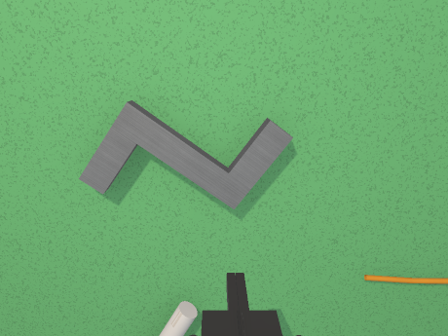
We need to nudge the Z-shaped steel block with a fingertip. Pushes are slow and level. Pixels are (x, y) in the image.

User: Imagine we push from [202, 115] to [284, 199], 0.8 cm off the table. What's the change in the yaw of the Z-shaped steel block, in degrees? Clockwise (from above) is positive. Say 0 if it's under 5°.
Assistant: 22
